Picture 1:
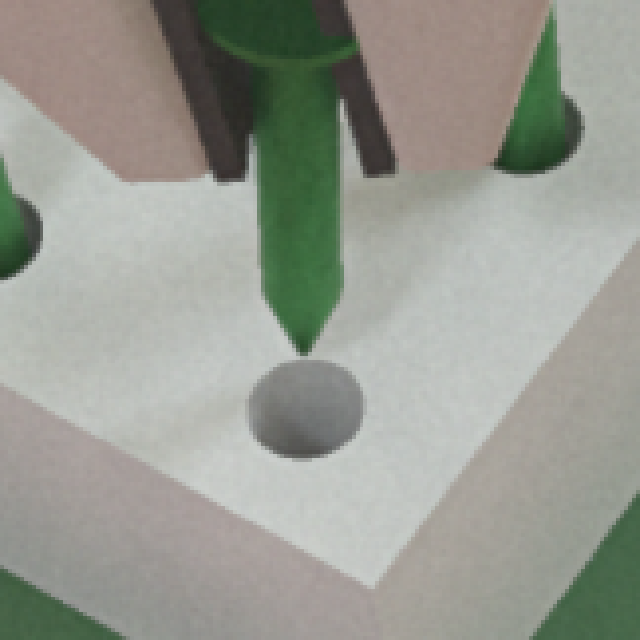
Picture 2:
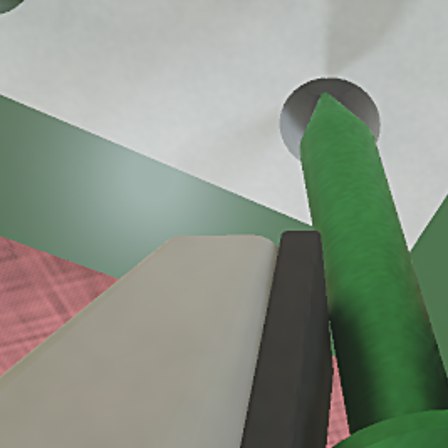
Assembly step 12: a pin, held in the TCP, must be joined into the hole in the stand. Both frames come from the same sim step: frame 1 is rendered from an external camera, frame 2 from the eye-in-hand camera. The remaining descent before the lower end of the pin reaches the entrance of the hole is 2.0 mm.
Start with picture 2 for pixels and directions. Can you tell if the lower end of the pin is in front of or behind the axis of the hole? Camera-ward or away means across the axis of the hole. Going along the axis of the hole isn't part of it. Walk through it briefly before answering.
Picture 2: tip at (325, 97), hole at (330, 126)
Picture 1: tip at (303, 351), hole at (305, 408)
Let g be the gap along the axis, d the offset away from picture 2's camera, and s the offset to the right in picture 2
s ≈ -0.3 mm
In picture 2 it looks -2.1 mm out along the axis: 0.45 g + 0.89 d = -2.1
In picture 1 it looks 3.9 mm out along the axis: 0.54 g - 0.81 d - 0.24 s = 3.9
Solving: g = 2.0 mm, d = -3.4 mm
So: in front

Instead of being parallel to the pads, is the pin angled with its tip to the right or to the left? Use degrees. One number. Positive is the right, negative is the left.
-10

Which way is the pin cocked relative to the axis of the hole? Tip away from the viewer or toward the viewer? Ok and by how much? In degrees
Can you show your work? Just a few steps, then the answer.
Tip at (325, 97)
30 mm back along its center line: (386, 349)
If it were straight, that would be at (334, 347)
The difference has a component of 5.0 px away from the viewer
At about 14.1 px/mm, that's 5.0 / 14.1 = 0.4 mm
Its rear end leans asin(0.4 / 30) = 1° that way, so its tip points toward the viewer
So: 1° toward

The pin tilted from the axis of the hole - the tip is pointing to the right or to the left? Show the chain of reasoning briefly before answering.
Tip at (325, 97)
30 mm back along its center line: (386, 349)
If it were straight, that would be at (334, 347)
The difference has a component of 52.0 px to the right
At about 18.62 px/mm, that's 52.0 / 18.62 = 2.8 mm
Its rear end leans asin(2.8 / 30) = 5° that way, so its tip points to the left
So: left
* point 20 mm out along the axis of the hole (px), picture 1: (272, 242)
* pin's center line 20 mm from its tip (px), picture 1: (298, 186)
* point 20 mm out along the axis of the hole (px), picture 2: (336, 268)
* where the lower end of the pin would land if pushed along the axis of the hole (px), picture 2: (325, 86)
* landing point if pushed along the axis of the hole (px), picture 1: (307, 367)
